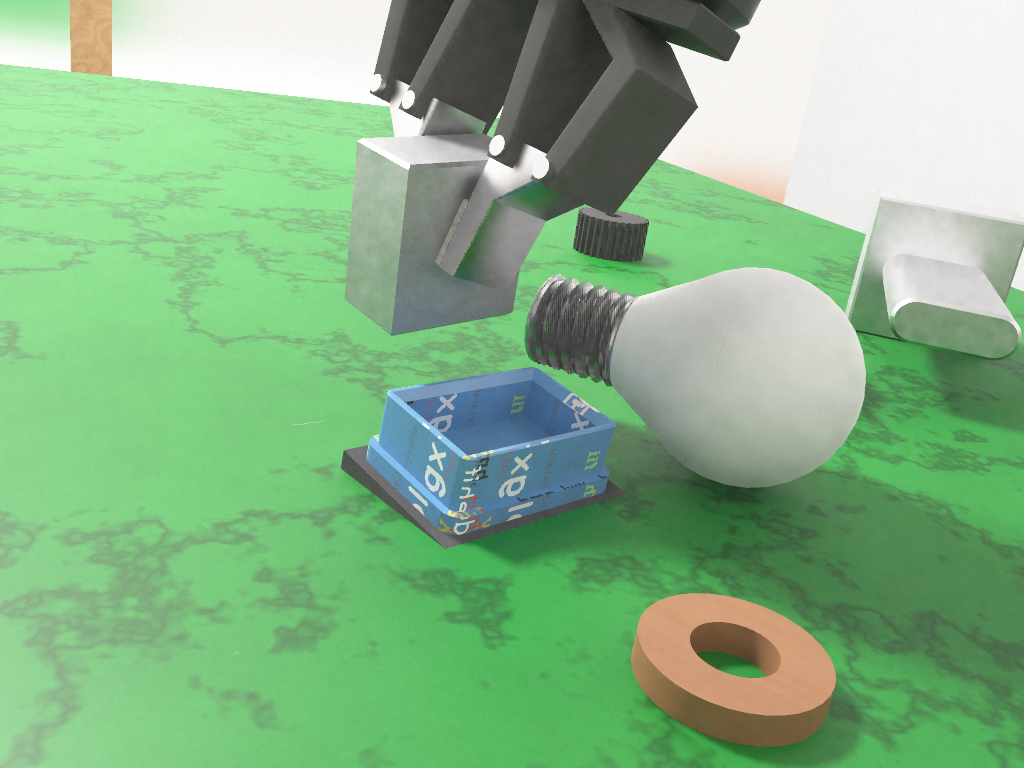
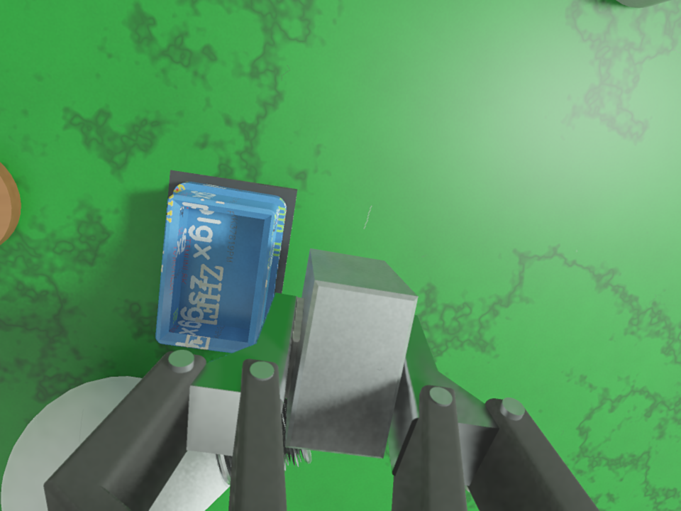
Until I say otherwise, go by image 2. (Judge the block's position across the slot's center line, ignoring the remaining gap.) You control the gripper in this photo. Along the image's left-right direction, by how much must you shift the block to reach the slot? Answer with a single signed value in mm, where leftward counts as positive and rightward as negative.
+37 mm

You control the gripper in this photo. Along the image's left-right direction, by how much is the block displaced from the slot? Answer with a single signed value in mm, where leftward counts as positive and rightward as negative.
-37 mm

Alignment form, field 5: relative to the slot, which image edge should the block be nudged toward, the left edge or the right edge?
Left edge

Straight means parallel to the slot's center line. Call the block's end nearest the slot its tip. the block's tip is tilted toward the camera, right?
no

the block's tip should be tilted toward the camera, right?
yes

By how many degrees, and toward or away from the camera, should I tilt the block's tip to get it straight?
4 degrees, toward the camera.
